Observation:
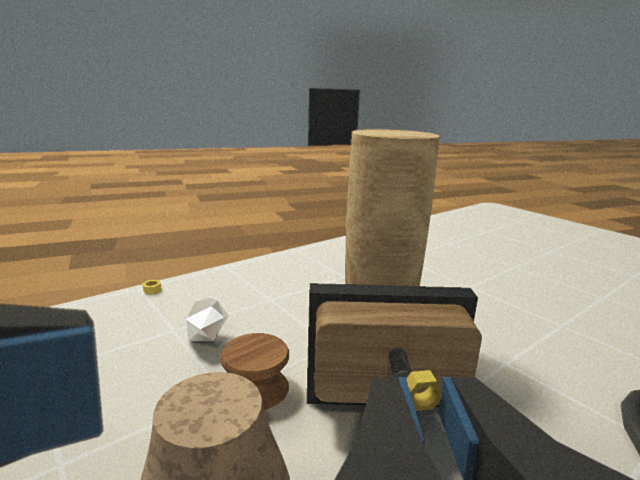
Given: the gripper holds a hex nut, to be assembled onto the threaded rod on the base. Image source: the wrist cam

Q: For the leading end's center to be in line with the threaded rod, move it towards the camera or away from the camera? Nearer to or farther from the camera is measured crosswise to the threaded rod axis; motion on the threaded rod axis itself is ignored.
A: away
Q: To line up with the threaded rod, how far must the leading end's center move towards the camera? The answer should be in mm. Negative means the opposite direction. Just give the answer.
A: -1.2
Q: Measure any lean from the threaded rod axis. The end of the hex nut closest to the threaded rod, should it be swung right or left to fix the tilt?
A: It should be swung right.
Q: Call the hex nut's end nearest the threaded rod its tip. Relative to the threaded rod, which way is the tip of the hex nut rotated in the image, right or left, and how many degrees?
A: Left, 7.3 degrees
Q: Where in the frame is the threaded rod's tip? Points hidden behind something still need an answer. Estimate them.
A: [404, 379]
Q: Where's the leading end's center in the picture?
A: [419, 384]
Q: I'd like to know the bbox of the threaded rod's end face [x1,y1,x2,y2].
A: [394, 371, 413, 387]
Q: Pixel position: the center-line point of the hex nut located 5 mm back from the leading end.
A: [425, 396]
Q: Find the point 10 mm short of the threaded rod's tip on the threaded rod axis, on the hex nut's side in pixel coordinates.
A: [410, 402]
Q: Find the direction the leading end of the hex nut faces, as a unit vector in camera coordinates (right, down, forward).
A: [-0.13, -0.34, 0.93]
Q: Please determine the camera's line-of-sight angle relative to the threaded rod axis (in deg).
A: 39.7°
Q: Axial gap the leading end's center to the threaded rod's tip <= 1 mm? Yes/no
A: no
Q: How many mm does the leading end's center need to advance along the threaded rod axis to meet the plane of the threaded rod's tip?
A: 5.0 mm
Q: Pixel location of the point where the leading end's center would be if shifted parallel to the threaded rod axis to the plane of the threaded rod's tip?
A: [415, 373]
